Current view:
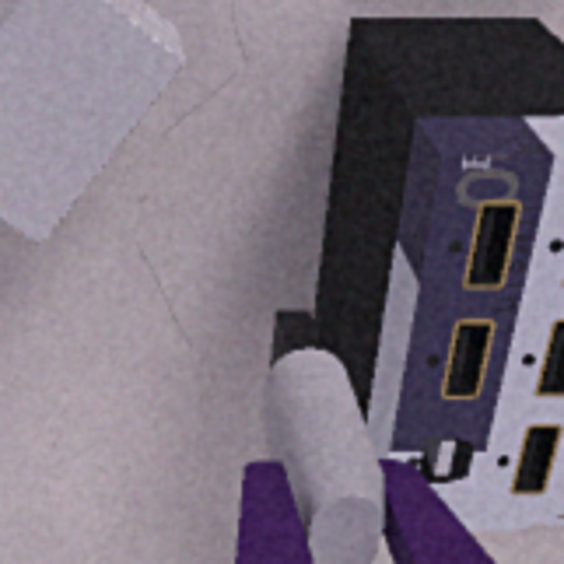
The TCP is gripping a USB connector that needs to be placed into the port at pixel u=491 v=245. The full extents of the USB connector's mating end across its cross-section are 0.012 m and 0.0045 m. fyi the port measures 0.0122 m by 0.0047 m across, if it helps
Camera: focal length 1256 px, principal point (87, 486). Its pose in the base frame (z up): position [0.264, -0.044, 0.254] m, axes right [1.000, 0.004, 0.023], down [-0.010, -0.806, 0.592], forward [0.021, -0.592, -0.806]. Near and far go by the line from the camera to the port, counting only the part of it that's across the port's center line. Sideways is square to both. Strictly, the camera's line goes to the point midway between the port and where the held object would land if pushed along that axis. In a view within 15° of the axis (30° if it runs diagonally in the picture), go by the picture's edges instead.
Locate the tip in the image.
(288, 348)
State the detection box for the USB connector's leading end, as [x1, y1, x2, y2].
[267, 308, 310, 387]
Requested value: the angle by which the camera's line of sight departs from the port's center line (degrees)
31
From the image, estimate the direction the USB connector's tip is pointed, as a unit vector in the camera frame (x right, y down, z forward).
[-0.02, -0.59, 0.81]
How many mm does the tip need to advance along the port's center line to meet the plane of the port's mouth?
14.1 mm
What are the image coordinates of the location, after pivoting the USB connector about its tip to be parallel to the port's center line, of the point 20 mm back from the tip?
(313, 432)
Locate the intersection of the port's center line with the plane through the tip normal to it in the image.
(522, 293)
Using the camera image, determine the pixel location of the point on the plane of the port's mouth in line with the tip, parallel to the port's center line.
(273, 298)
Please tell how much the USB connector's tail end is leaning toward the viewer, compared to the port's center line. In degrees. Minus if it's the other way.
0
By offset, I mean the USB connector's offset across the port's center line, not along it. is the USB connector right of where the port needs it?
no
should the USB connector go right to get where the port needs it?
yes
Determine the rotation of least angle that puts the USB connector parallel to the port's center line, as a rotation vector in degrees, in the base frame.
[0, 0, 0]
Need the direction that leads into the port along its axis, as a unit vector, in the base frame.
[0.00, 0.00, -1.00]
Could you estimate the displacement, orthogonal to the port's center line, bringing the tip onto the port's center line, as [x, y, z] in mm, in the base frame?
[29.7, 8.0, 0.0]
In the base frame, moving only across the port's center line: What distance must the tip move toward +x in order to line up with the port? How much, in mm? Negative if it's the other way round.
29.7
